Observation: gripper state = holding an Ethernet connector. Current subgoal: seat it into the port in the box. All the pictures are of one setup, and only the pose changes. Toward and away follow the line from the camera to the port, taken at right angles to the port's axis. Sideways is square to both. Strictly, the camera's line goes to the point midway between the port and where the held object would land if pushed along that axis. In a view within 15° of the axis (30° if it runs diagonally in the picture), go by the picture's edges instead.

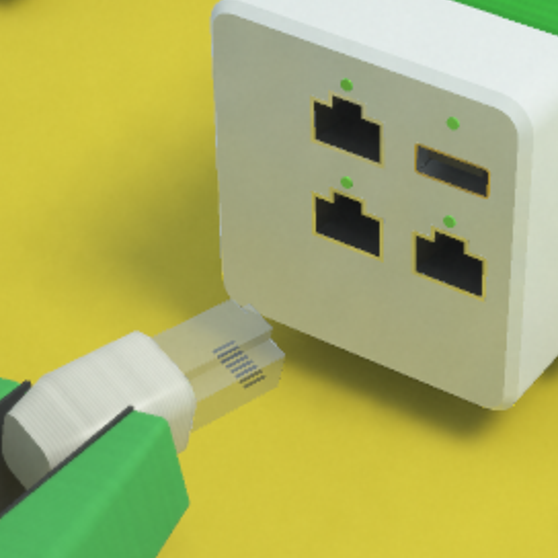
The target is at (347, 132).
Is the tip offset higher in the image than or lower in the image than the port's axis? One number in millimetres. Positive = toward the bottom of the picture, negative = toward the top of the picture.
14.6
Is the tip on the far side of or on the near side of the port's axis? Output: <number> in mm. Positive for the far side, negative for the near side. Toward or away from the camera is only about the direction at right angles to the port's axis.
-2.5
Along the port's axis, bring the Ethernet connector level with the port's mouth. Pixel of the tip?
(419, 199)
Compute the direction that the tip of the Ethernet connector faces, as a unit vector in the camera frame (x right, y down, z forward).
[0.65, -0.34, 0.68]

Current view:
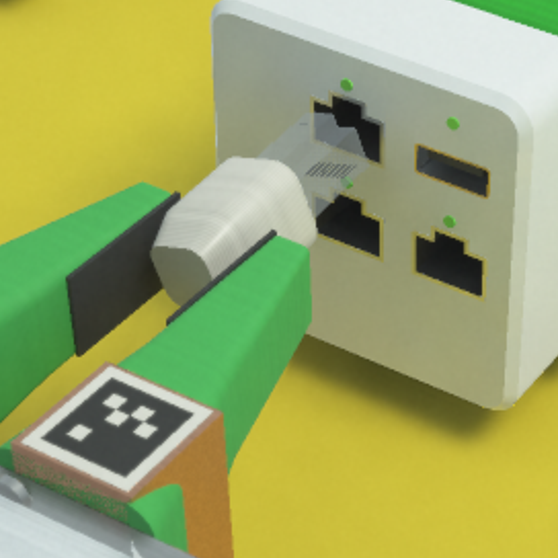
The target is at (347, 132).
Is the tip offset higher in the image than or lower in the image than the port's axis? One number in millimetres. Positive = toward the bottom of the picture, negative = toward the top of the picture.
0.0
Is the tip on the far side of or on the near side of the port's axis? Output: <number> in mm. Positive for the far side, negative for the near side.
0.0
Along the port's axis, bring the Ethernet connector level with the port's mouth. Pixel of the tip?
(347, 132)
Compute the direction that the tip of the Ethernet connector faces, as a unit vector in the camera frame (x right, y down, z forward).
[0.43, -0.53, 0.73]

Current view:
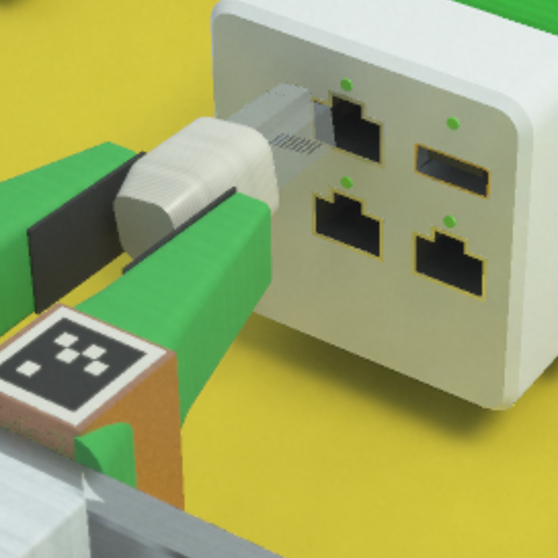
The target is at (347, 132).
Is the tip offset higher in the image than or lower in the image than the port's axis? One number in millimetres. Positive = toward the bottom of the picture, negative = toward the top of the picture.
-5.9
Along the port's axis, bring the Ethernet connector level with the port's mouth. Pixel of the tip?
(325, 99)
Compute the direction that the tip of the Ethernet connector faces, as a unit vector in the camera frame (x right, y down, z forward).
[0.43, -0.45, 0.78]
